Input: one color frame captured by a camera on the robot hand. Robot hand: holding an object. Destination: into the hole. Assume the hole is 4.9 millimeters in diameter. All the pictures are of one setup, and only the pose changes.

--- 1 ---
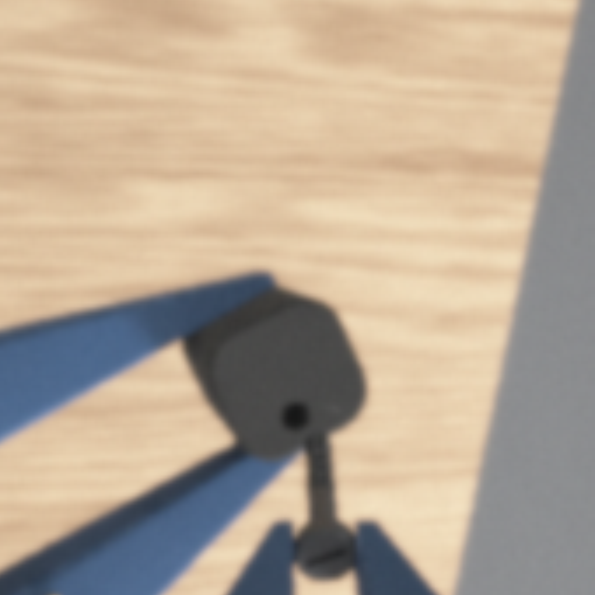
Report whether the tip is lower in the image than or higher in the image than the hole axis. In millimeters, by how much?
Lower, 0.1 mm
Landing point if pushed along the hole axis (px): [289, 417]

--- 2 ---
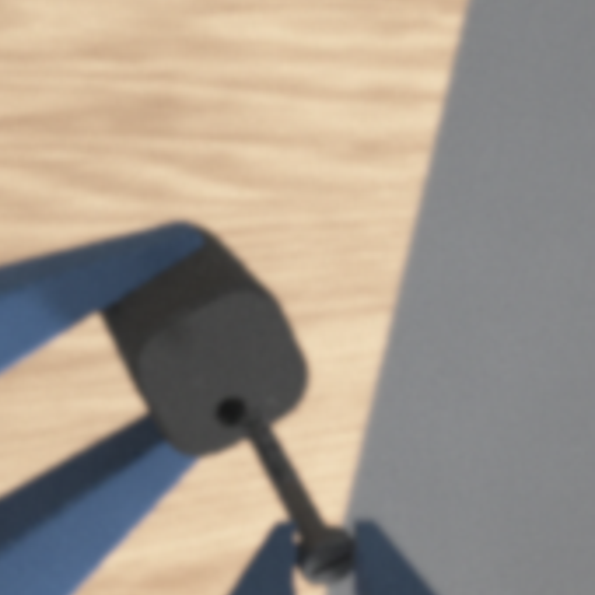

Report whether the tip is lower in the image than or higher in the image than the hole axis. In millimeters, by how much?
Higher, 1.1 mm
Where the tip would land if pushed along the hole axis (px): [241, 404]

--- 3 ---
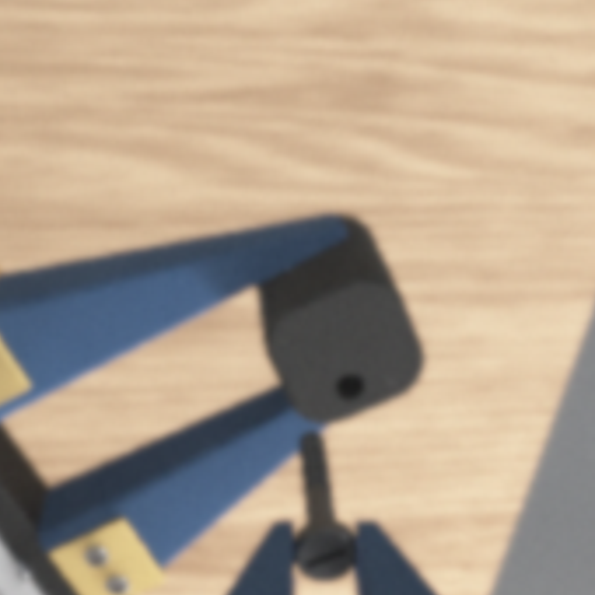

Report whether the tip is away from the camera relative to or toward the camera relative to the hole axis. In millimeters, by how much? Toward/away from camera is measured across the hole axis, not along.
Toward, 5.0 mm
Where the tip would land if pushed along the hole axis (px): [298, 372]

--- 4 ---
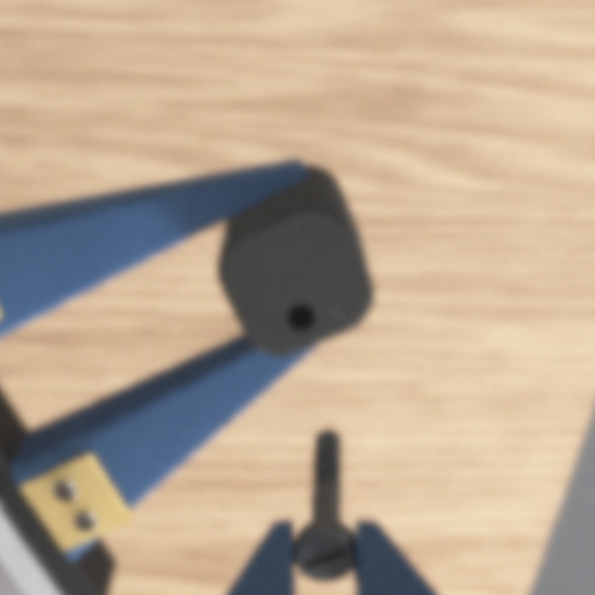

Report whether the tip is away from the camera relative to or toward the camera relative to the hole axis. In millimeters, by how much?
Away, 6.8 mm
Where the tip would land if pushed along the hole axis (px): [320, 353]

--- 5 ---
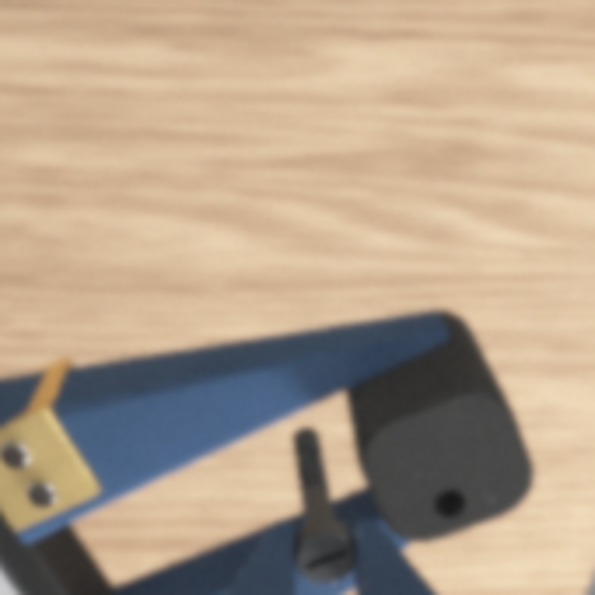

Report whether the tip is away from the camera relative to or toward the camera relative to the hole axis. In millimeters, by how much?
Toward, 17.1 mm
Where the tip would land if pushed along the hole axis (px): [305, 432]

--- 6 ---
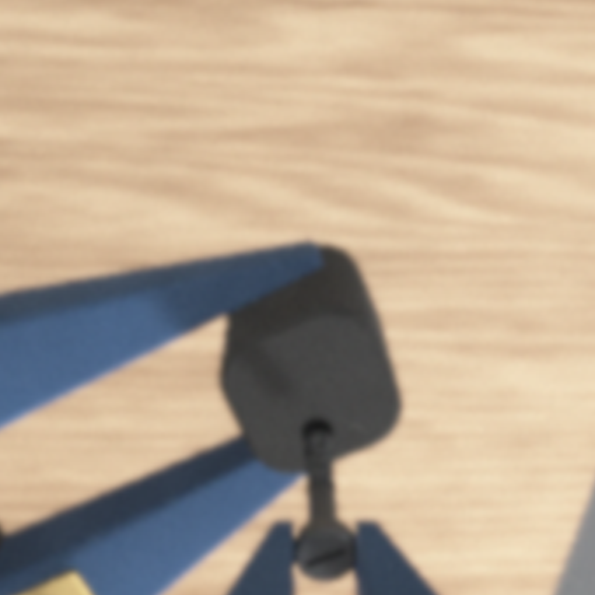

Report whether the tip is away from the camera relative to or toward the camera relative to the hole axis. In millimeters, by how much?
Away, 0.1 mm
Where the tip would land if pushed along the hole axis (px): [317, 433]

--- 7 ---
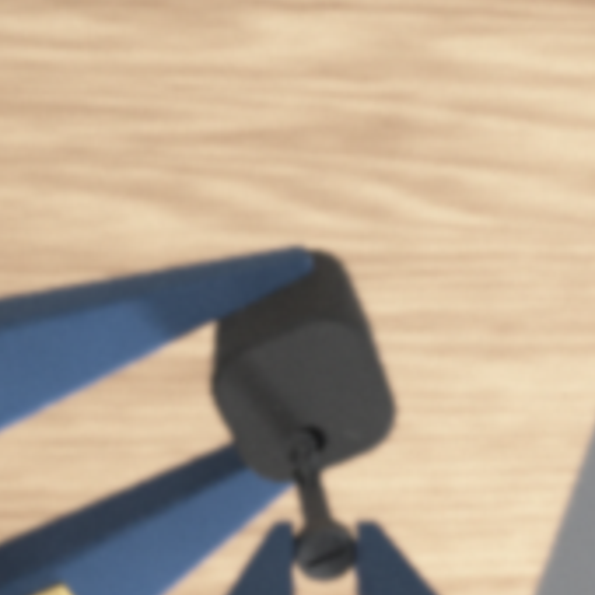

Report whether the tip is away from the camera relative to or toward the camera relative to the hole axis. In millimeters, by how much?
Away, 0.1 mm
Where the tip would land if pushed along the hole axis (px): [299, 442]

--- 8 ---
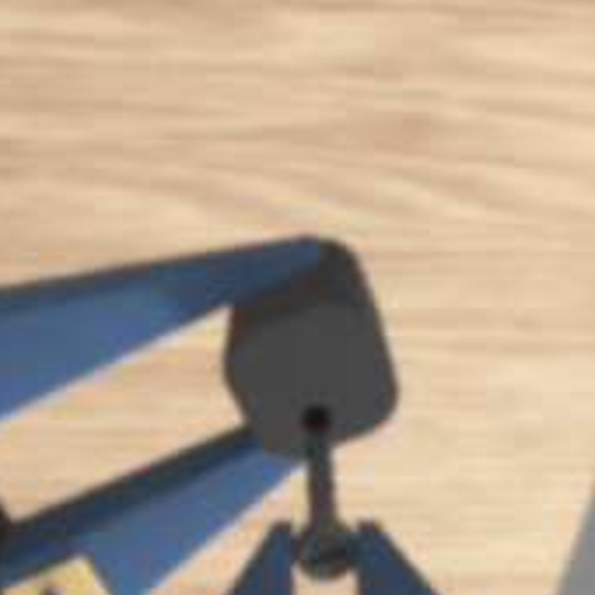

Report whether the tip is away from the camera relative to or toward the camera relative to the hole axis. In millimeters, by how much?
0.0 mm
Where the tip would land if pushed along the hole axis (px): [316, 420]
